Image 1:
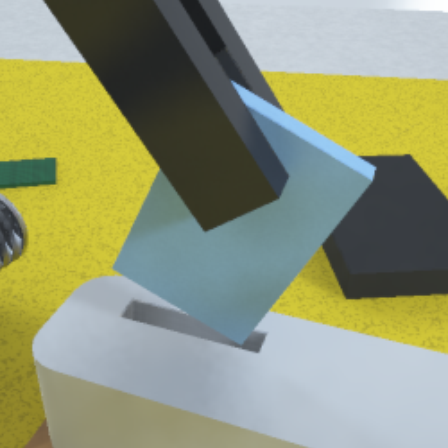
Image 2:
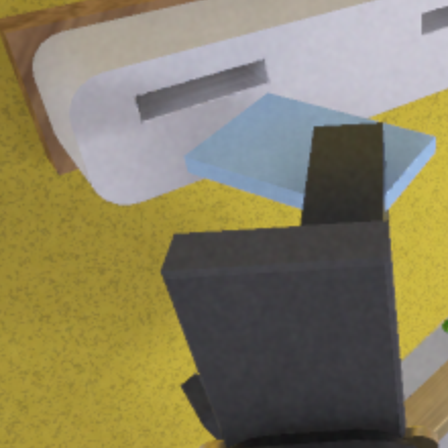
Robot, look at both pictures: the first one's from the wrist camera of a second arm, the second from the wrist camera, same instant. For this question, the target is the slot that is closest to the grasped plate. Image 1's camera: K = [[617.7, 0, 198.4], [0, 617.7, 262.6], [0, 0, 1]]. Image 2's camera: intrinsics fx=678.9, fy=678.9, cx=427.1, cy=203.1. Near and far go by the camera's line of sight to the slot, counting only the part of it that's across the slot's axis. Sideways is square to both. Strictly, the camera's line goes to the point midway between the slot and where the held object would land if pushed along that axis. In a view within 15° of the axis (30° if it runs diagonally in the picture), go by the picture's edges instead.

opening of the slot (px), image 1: (192, 324)
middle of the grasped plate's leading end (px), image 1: (179, 301)
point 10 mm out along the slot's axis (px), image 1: (192, 289)
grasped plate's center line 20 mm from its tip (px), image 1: (220, 236)
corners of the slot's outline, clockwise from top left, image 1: (133, 299), (266, 333), (258, 352), (120, 315)
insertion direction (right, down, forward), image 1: [-0.01, 0.82, 0.58]
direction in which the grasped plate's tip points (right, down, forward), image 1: [-0.40, 0.64, 0.66]
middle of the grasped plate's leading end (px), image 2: (229, 130)
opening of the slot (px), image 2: (206, 89)
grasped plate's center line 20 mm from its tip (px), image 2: (299, 150)
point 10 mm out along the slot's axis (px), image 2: (224, 104)
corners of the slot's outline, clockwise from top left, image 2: (135, 97), (265, 59), (268, 82), (142, 122)
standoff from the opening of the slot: 11 mm
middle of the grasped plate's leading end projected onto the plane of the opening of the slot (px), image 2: (209, 112)
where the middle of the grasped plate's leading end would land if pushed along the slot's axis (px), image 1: (180, 341)
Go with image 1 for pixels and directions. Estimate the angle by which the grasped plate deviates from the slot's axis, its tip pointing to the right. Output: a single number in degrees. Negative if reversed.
-22.8
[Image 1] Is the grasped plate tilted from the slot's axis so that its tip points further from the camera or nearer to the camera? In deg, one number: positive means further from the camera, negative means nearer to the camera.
10.9
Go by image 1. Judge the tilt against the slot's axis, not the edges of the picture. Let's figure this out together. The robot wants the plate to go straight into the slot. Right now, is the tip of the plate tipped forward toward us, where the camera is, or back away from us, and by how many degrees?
Back away from us, 10.9 degrees.
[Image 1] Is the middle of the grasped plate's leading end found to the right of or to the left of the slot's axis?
left
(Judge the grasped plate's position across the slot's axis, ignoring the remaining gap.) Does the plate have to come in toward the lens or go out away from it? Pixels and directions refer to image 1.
out
